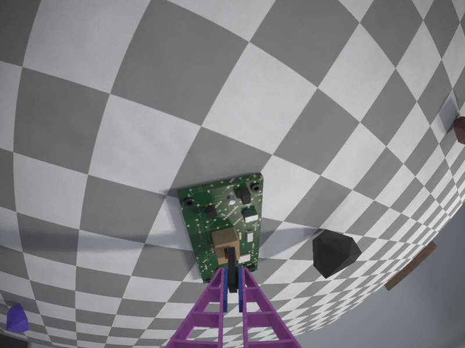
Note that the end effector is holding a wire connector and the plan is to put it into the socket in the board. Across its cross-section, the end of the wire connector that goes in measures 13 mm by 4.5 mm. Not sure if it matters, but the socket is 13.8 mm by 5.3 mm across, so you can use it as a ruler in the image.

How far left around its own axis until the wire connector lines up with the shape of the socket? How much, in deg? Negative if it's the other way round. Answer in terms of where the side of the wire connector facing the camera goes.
-3.2
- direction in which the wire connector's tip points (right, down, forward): [0.00, -0.63, 0.78]

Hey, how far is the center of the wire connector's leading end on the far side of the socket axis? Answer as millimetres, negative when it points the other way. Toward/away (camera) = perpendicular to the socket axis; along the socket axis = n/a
-2
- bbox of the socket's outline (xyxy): [224, 246, 232, 259]
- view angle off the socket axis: 57.4°
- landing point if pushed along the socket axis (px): (231, 250)
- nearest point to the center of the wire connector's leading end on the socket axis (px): (228, 254)

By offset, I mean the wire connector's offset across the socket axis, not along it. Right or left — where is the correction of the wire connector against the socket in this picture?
Left

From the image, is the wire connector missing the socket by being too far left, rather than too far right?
No
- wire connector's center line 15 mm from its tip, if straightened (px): (238, 270)
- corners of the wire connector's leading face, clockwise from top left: (228, 246), (234, 246), (236, 256), (230, 257)
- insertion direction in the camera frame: [-0.27, -0.60, 0.75]
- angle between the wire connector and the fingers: 15.9°
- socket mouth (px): (228, 253)
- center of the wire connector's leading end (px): (232, 251)
